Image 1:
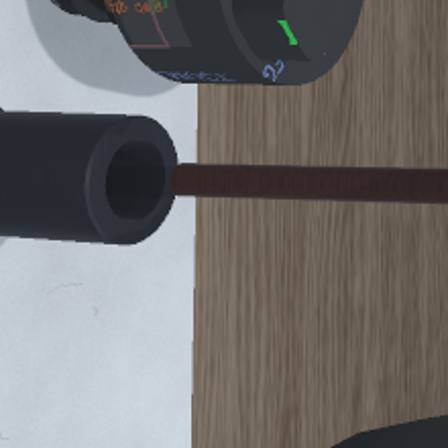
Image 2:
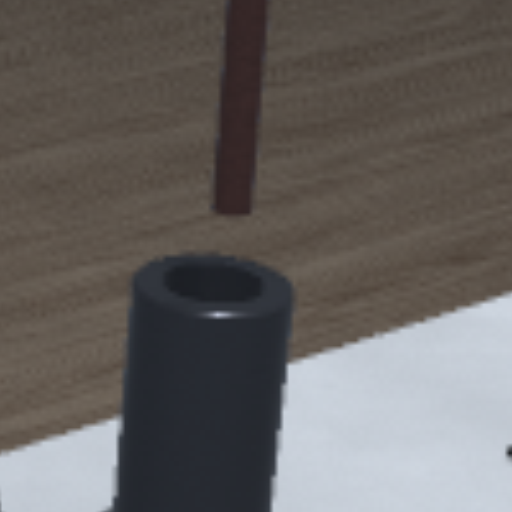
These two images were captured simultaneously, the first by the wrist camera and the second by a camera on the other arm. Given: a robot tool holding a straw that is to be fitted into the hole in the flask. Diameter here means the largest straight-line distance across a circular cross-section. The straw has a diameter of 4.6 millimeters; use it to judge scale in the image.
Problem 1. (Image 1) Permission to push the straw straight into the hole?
Yes. It's lined up and straight, so slide it straight in.
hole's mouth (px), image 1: (136, 179)
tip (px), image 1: (181, 179)
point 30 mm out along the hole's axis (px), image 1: (315, 189)
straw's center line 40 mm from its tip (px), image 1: (436, 186)
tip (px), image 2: (231, 209)
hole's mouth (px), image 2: (213, 282)
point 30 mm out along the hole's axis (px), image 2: (237, 29)
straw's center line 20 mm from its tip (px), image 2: (245, 37)
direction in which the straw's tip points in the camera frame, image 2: [0.00, 0.91, 0.42]
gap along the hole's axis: 9.9 mm
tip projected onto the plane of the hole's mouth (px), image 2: (223, 291)
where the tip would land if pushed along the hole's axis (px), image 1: (123, 176)
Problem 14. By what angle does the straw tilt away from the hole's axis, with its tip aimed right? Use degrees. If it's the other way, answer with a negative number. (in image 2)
1
